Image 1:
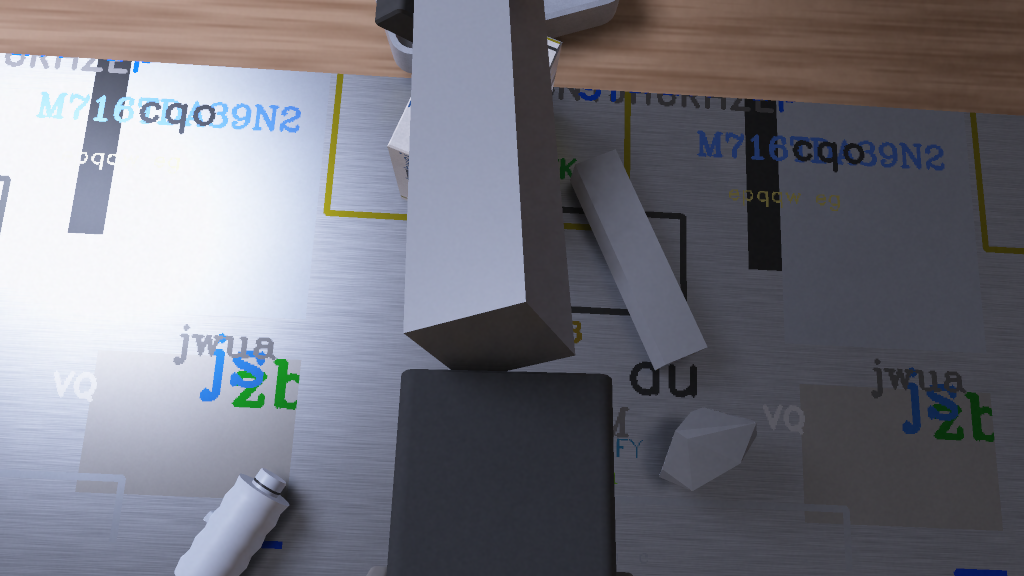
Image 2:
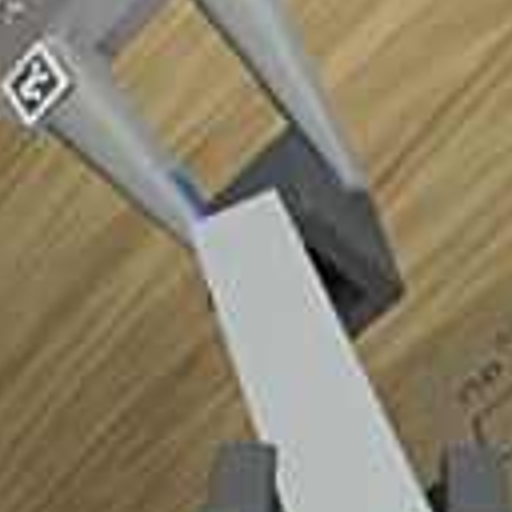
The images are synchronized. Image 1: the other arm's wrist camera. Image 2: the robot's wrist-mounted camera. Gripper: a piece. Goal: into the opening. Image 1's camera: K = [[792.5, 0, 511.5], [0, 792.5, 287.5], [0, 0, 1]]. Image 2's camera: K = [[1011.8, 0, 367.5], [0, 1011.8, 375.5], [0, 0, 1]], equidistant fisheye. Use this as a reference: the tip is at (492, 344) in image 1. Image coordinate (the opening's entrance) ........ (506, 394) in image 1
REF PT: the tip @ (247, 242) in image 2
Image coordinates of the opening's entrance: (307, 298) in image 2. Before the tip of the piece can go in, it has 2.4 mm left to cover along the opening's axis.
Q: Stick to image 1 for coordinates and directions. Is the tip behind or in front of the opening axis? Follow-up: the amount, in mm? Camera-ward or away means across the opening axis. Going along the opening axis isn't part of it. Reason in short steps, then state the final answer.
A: Image 1: tip at (492, 344), opening at (506, 394)
Image 2: tip at (247, 242), opening at (307, 298)
Let g be the gap along the axis, d the offset away from image 1's camera, and s the offset to the right in image 1
s ≈ -2.1 mm
In image 1 it looks 6.4 mm out along the axis: 0.97 g - 0.22 d = 6.4
In image 2 it looks -12.4 mm out along the axis: 0.54 g + 0.69 d + 0.49 s = -12.4
Solving: g = 2.4 mm, d = -18.4 mm
Answer: In front, 18.4 mm
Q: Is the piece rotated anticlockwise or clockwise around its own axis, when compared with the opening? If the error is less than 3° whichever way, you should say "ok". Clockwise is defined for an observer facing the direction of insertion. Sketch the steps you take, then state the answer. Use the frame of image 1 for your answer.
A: Across its tip, its midline runs from (436, 358) to (552, 330)
Matched to the opening, that would run from (427, 346) to (556, 342)
So it's rolled about 25° clockwise
Answer: Clockwise
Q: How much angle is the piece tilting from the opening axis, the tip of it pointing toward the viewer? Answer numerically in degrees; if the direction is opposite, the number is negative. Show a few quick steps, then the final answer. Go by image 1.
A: Tip at (492, 344)
50 mm back along its center line: (483, 68)
If it were straight, that would be at (502, 30)
The difference has a component of 34.3 px away from the viewer
At about 4.02 px/mm, that's 34.3 / 4.02 = 8.5 mm
Its rear end leans asin(8.5 / 50) = 10° that way, so its tip points toward the viewer
Answer: 10
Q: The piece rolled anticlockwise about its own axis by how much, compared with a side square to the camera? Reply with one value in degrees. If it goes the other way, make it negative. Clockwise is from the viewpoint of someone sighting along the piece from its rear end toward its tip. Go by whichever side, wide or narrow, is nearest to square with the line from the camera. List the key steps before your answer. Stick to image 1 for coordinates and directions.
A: Across its tip, its midline runs from (436, 358) to (552, 330)
Square to the camera, that would run from (428, 346) to (556, 342)
So it's rolled about 25° clockwise
Answer: -25
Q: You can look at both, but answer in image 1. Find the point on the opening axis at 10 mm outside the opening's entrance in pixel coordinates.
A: (507, 331)
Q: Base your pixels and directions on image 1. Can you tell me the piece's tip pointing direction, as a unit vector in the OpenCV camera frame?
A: [0.04, 0.86, -0.51]
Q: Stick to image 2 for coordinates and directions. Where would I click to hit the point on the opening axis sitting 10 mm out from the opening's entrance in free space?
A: (313, 326)
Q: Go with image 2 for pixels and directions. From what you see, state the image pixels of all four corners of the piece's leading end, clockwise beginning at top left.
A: (189, 226), (274, 188), (303, 256), (222, 292)
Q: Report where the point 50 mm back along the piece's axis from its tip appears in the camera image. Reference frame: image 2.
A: (321, 422)
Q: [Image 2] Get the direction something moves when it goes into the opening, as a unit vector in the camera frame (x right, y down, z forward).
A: [-0.15, -0.59, 0.79]
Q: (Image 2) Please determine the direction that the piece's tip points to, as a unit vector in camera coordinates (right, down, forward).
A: [-0.31, -0.63, 0.71]
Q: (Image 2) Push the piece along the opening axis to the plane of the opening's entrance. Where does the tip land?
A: (247, 236)
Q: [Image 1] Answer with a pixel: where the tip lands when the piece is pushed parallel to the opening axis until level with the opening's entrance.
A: (491, 362)
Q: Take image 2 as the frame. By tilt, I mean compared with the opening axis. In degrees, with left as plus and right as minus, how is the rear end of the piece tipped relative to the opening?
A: -9°
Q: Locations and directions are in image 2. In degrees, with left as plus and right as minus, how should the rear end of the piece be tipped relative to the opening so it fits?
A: +9°
